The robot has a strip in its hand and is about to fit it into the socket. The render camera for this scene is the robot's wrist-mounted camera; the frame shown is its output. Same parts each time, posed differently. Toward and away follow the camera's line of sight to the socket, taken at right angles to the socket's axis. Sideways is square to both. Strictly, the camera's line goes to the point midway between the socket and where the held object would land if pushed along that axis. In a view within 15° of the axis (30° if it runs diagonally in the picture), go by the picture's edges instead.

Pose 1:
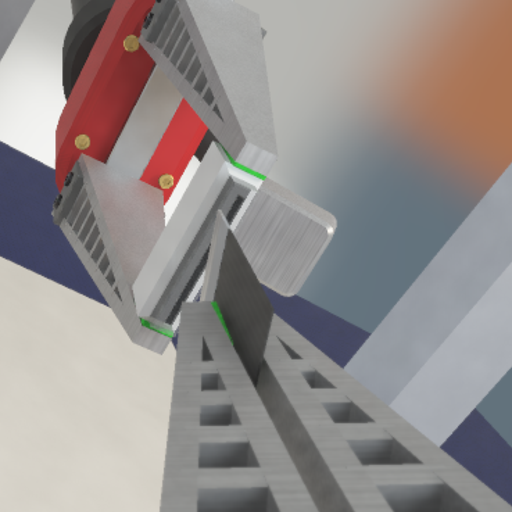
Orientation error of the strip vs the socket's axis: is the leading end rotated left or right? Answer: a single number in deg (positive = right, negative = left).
-1

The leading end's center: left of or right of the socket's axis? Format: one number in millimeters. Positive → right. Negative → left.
-1.6

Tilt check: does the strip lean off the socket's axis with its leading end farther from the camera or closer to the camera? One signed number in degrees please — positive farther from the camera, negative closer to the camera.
+1

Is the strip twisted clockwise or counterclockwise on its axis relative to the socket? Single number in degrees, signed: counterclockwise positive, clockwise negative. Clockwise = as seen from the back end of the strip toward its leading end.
+18
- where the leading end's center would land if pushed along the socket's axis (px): (187, 244)
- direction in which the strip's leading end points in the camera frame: [-0.01, -0.38, 0.93]
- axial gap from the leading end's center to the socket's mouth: 21.1 mm

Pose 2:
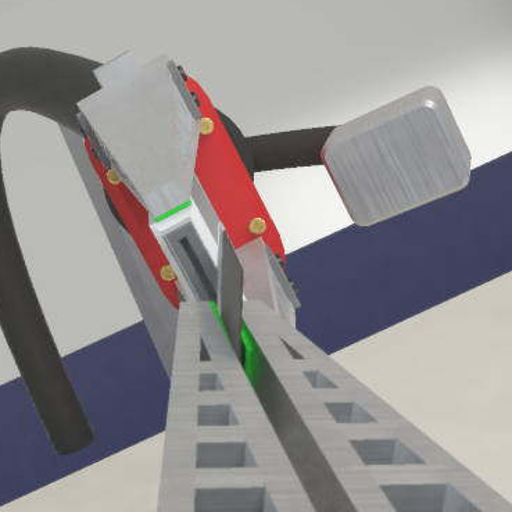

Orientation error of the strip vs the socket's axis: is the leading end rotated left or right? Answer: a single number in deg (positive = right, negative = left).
+1

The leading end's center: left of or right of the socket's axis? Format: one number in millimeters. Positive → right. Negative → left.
-0.2

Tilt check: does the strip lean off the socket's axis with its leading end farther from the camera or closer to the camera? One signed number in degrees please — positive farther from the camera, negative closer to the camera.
+2

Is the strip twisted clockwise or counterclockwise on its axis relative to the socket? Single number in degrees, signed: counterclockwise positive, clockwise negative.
-29
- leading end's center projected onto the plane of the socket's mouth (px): (217, 302)
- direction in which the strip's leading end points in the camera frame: [0.09, -0.22, 0.97]
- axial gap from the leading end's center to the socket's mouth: 0.5 mm

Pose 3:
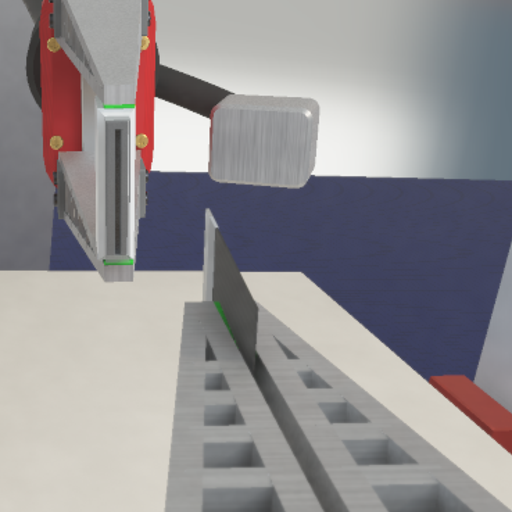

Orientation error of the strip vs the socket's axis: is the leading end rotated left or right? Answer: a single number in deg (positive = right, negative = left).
0

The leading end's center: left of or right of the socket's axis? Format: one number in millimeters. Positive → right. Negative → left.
+10.7

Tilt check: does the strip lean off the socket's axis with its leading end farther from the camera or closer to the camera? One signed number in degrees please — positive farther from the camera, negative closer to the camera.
0

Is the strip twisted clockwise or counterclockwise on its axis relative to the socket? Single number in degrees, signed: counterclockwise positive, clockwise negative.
0
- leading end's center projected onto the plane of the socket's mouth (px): (168, 195)
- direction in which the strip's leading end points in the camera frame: [-0.01, -0.38, 0.93]
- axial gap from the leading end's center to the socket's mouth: 56.4 mm

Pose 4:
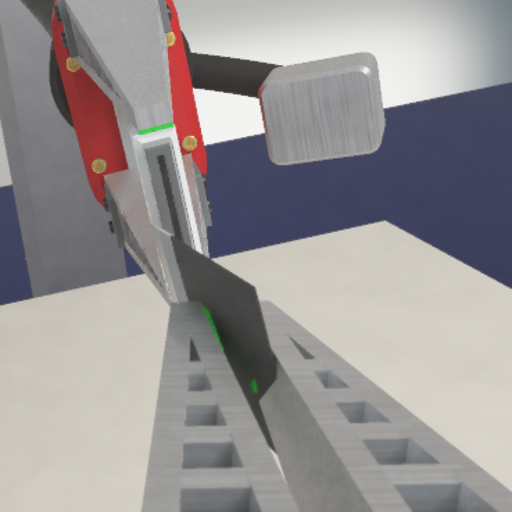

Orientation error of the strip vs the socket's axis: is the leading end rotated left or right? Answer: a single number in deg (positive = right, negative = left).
-14

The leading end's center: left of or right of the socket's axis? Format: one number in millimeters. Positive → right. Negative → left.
-4.7

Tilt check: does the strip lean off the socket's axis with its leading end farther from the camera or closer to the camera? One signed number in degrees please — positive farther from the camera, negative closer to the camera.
+2

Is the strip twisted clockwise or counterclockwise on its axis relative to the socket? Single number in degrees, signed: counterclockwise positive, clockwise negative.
+2
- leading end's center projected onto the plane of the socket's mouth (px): (157, 246)
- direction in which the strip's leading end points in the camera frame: [-0.22, -0.26, 0.94]
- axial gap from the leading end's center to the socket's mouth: 27.6 mm

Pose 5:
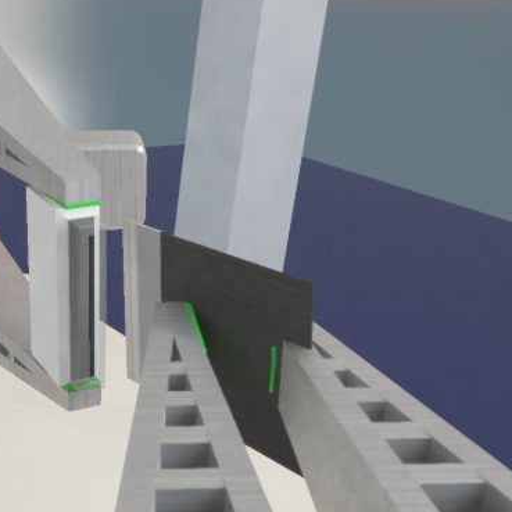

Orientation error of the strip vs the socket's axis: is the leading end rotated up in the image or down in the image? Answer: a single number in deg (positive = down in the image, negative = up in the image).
+10

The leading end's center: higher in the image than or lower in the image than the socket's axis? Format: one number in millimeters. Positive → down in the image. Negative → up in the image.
-5.3

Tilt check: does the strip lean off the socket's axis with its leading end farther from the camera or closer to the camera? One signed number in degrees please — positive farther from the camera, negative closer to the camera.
-4

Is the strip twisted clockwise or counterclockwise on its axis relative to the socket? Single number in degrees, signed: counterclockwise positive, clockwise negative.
0
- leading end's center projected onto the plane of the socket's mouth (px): (94, 273)
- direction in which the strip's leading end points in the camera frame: [-0.53, -0.26, 0.81]
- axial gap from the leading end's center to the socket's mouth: 12.9 mm
